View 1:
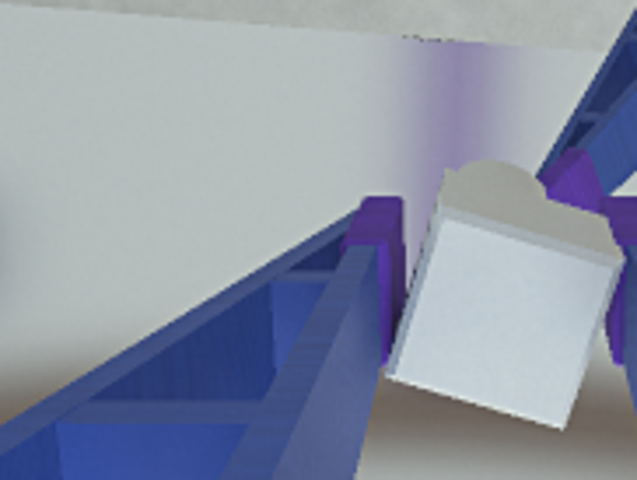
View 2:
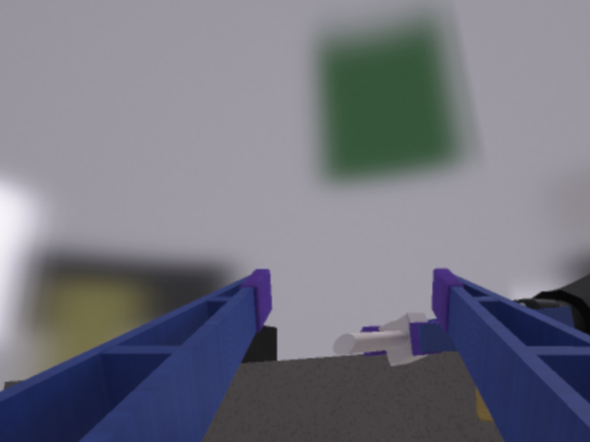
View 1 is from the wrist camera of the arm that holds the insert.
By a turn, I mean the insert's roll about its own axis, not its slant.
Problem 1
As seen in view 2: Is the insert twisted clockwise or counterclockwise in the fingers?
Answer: Counterclockwise

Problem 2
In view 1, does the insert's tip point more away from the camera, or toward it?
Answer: Away
